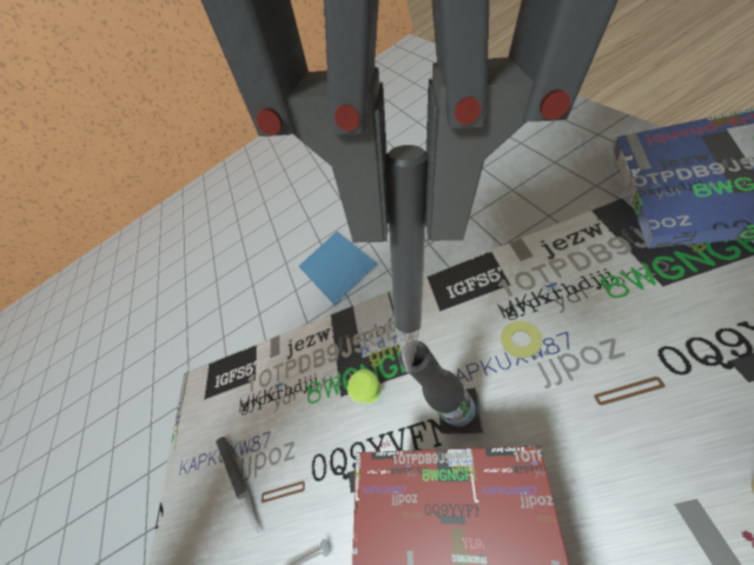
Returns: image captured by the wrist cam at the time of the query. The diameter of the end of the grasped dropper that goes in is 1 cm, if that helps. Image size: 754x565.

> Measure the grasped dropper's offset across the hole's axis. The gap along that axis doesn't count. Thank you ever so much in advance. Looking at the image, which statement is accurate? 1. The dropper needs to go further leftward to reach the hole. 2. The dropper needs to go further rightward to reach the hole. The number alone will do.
2

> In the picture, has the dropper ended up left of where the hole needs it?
Yes

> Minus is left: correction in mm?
0.9 mm

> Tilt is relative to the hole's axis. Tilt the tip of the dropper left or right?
Right

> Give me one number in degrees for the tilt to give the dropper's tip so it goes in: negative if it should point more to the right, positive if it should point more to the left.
-17.1°

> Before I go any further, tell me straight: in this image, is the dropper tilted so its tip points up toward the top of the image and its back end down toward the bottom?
No

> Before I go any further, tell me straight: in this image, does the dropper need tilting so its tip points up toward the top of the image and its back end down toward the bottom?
Yes

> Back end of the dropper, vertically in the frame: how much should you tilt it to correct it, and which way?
10.5°, down

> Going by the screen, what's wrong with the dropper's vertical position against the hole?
It's low

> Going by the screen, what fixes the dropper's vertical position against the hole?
Bring it higher
